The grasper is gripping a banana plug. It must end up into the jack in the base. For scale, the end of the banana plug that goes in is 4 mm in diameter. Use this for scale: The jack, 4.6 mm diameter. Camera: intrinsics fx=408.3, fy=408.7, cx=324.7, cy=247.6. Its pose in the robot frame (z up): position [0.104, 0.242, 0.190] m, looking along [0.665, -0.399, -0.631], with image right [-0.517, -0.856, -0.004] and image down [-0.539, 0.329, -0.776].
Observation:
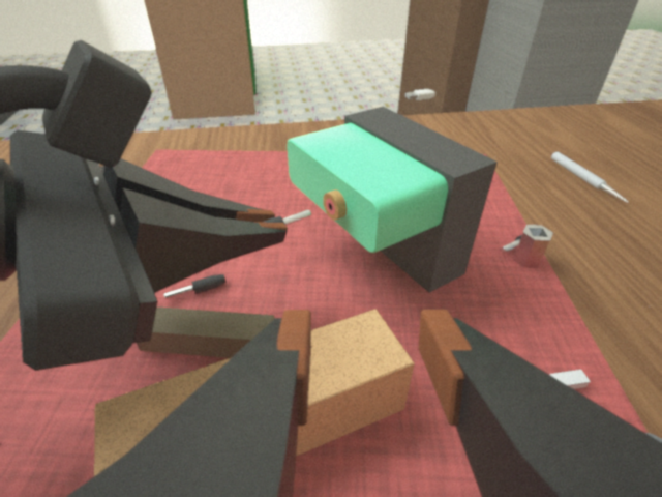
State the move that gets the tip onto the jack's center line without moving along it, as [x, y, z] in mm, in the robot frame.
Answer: [-7.3, -0.1, 5.0]

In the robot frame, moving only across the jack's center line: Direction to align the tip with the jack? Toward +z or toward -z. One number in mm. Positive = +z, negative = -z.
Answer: 5.0

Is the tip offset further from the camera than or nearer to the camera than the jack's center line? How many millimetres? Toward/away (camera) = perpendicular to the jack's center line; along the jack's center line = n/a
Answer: Further, 8.8 mm

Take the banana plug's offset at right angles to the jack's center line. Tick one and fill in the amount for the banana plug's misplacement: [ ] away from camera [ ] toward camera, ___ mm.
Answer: Away from camera, 8.8 mm

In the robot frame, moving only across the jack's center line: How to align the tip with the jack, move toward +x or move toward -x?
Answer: -x

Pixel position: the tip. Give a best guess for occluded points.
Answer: (310, 212)

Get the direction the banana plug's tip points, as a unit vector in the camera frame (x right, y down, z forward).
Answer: [0.84, -0.35, 0.42]

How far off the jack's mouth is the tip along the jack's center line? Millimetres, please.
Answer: 9.1 mm

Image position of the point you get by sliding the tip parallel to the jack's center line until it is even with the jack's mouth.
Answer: (323, 208)

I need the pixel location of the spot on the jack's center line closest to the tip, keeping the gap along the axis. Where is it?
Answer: (316, 211)
